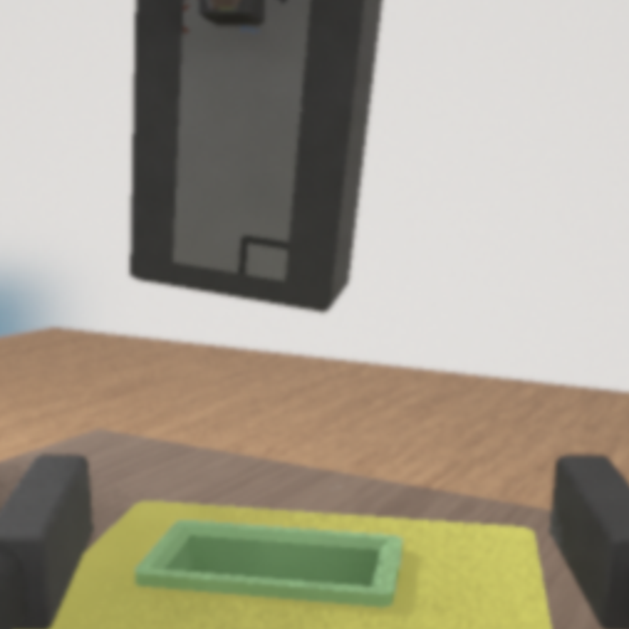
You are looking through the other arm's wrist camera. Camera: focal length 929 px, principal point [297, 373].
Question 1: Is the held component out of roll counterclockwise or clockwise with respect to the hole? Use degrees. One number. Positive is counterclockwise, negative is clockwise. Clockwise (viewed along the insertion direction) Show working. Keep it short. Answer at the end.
Across its lower end, its midline runs from [152, 270] to [333, 301]
Matched to the hole, that would run from [150, 271] to [334, 299]
So it's rolled about 4° clockwise
Answer: -4
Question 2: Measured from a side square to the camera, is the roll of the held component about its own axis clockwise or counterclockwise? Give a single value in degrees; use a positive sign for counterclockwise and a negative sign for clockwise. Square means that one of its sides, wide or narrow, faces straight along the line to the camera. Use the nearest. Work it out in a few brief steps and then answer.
Across its lower end, its midline runs from [152, 270] to [333, 301]
Square to the camera, that would run from [146, 277] to [335, 292]
So it's rolled about 17° clockwise
Answer: -17
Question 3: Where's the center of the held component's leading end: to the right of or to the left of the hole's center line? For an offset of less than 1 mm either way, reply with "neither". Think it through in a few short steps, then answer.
Lower end at [241, 285], hole at [274, 553]
Gap along the axis ≈ 53.3 mm
Pushed straight in, it lands at [242, 558]
Its miss has a component of 31.5 px left
Scale that way ≈ 5.1 px/mm
Offset = 31.5 / 5.1 = 6.2 mm
Answer: Left
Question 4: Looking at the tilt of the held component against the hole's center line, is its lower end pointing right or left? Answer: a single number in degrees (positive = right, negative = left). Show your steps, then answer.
Lower end at [241, 285]
30 mm back along its center line: [253, 117]
If it were straight, that would be at [240, 115]
The difference has a component of 13.3 px right
At about 5.77 px/mm, that's 13.3 / 5.77 = 2.3 mm
Its top leans asin(2.3 / 30) = 4° that way, so its lower end points left
Answer: -4
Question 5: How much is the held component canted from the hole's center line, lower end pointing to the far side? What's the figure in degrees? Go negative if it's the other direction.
+12
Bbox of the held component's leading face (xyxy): [137, 260, 341, 313]
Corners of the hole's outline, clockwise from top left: [190, 527], [381, 541], [370, 582], [160, 565]
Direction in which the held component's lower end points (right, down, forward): [-0.09, 0.91, 0.40]
